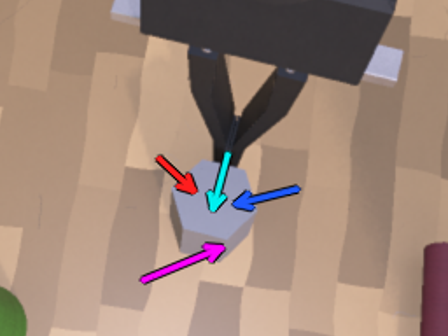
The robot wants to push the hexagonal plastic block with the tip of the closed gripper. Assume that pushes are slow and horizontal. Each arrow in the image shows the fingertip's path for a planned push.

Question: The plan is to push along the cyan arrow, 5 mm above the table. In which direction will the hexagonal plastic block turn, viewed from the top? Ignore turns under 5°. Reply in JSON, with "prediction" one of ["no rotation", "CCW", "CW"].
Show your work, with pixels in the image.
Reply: The push goes from (227, 154) to (213, 208).
In the image, it goes mostly down.
The center of mass is at (211, 212). Projected to the push's height, it's at (209, 222).
The push's line passes through the center of mass.
Pushing down, through the center of mass, slides it with almost no turn.
Answer: {"prediction": "no rotation"}
